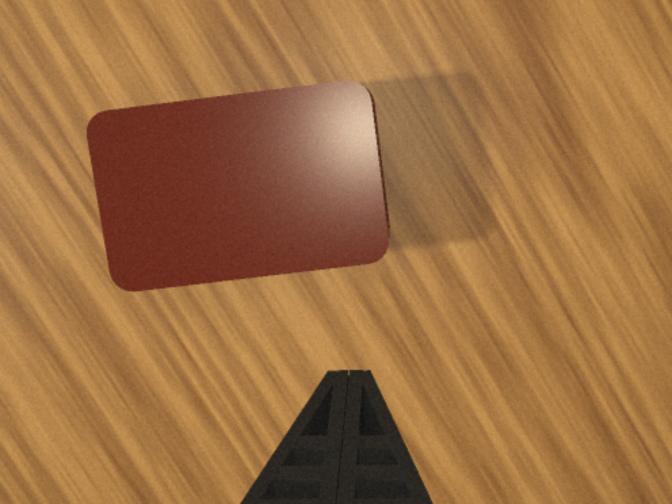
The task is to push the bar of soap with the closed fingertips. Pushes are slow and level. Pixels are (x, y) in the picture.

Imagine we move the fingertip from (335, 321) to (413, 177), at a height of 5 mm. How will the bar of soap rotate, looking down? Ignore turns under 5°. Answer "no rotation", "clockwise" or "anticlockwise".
anticlockwise
